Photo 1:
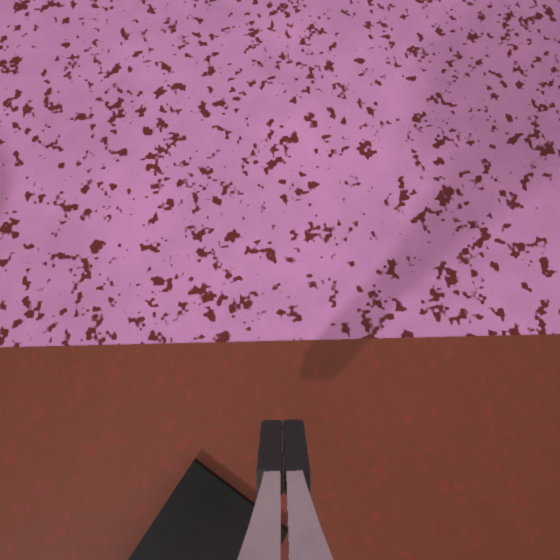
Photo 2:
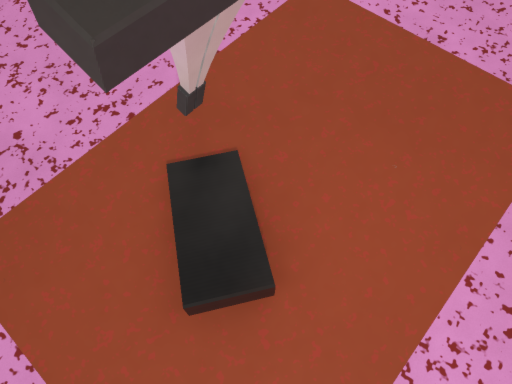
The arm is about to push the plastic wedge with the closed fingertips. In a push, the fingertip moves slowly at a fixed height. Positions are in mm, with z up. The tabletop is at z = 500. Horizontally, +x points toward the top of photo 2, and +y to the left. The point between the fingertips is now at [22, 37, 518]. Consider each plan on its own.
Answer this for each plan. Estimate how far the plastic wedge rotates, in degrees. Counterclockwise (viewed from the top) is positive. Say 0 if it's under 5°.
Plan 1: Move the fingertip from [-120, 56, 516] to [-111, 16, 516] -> 19
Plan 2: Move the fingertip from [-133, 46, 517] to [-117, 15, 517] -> 19
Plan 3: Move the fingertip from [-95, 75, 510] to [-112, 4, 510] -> 32
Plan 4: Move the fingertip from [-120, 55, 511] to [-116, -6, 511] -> 37
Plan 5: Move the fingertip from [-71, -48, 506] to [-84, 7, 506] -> 0
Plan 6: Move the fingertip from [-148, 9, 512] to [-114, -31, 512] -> 13
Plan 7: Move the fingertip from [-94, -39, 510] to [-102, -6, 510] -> -17
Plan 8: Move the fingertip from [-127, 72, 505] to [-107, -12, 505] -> 43
